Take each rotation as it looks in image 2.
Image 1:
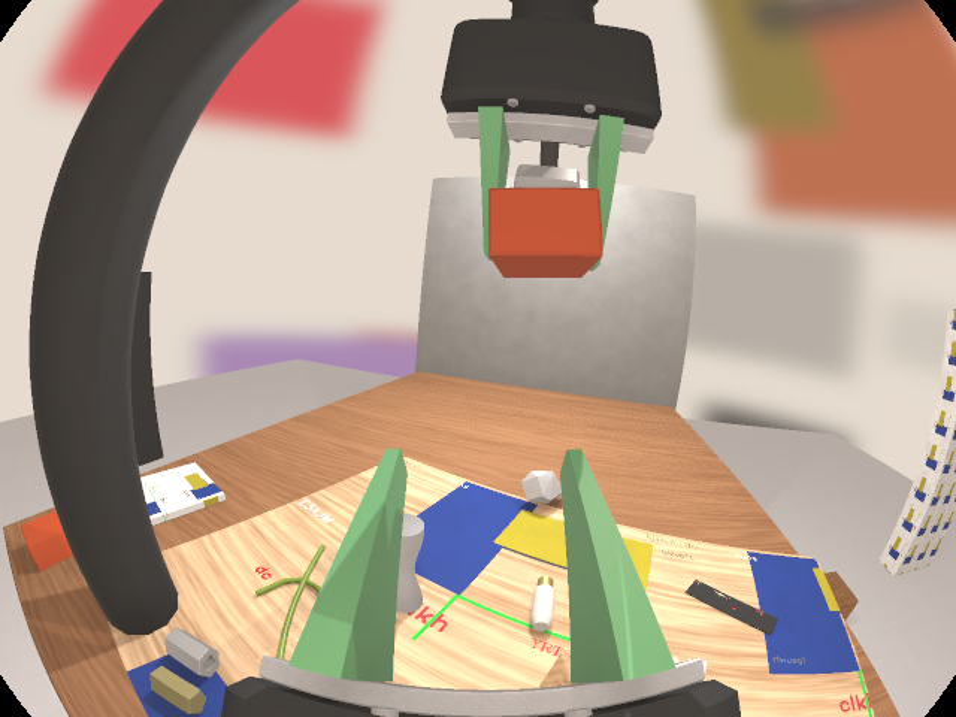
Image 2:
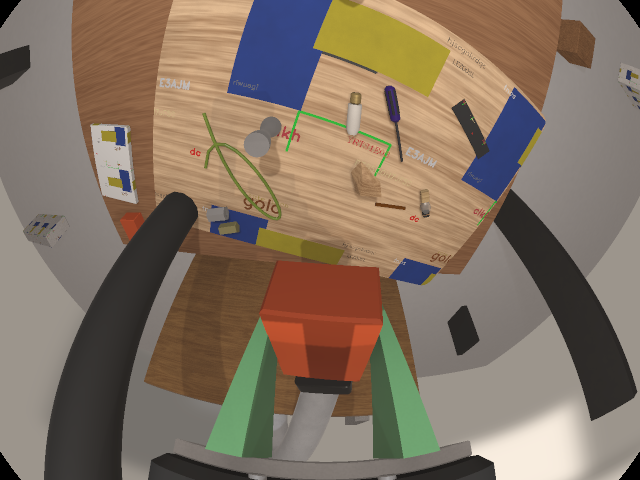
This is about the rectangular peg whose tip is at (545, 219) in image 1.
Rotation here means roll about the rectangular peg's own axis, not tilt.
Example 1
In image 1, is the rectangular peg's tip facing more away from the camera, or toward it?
Toward
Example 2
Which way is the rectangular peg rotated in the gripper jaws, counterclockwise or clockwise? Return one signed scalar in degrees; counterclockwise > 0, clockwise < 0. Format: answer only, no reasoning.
-6
